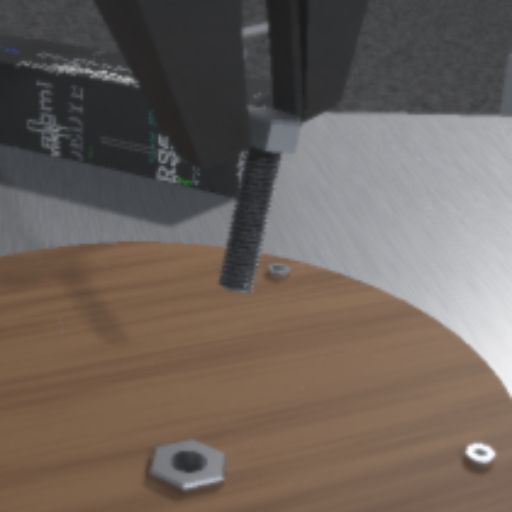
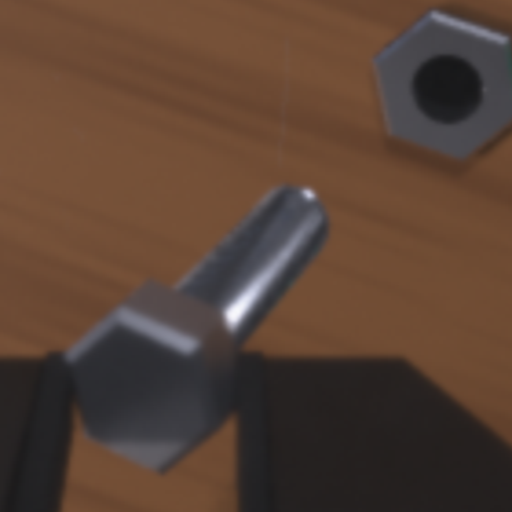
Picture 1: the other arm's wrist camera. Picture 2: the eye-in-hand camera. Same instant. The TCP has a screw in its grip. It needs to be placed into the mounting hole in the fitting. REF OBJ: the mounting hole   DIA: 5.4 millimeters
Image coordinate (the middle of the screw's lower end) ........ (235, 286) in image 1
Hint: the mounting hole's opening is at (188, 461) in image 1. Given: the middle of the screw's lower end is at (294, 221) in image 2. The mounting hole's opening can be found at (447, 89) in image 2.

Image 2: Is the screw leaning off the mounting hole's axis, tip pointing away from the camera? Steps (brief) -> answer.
Tip at (294, 221)
20 mm back along its center line: (171, 357)
If it were straight, that would be at (241, 366)
The difference has a component of 15.9 px away from the camera
At about 17.62 px/mm, that's 15.9 / 17.62 = 0.9 mm
Its back end leans asin(0.9 / 20) = 3° that way, so its tip points toward the camera
Answer: no

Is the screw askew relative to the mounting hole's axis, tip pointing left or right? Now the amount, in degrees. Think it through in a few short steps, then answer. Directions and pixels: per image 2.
Tip at (294, 221)
20 mm back along its center line: (171, 357)
If it were straight, that would be at (241, 366)
The difference has a component of 70.8 px left
At about 19.14 px/mm, that's 70.8 / 19.14 = 3.7 mm
Its back end leans asin(3.7 / 20) = 11° that way, so its tip points right
Answer: 11° right

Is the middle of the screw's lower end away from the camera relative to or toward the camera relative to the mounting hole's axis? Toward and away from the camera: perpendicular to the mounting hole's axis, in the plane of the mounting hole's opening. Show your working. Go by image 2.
Image 2: tip at (294, 221), mounting hole at (447, 89)
Image 1: tip at (235, 286), mounting hole at (188, 461)
Let g be the gap along the axis, d the offset away from image 2's camera, and s the offset to the right in image 2
s ≈ -7.7 mm
In image 2 it looks 9.9 mm out along the axis: 0.31 g + 0.95 d + 0.09 s = 9.9
In image 1 it looks 24.1 mm out along the axis: 0.82 g + 0.51 d - 0.28 s = 24.1
Solving: g = 24.9 mm, d = 3.0 mm
Answer: away

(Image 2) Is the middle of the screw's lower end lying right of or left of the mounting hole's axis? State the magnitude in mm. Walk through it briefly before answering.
Tip at (294, 221), mounting hole at (447, 89)
Gap along the axis ≈ 25.0 mm
Pushed straight in, it lands at (339, 98)
Its miss has a component of 102.1 px left
Scale that way ≈ 13.22 px/mm
Offset = 102.1 / 13.22 = 7.7 mm
Answer: 7.7 mm left
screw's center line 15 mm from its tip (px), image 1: (257, 181)
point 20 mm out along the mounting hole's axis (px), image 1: (194, 339)
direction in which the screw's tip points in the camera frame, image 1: [-0.19, 0.90, 0.38]
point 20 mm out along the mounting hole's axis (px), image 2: (431, 183)
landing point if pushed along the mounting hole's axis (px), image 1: (225, 437)

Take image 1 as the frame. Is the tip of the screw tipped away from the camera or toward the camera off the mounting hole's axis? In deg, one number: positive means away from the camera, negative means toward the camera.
-8

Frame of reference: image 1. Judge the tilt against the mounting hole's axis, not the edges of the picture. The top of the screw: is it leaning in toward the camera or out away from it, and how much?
Out away from the camera, 8 degrees
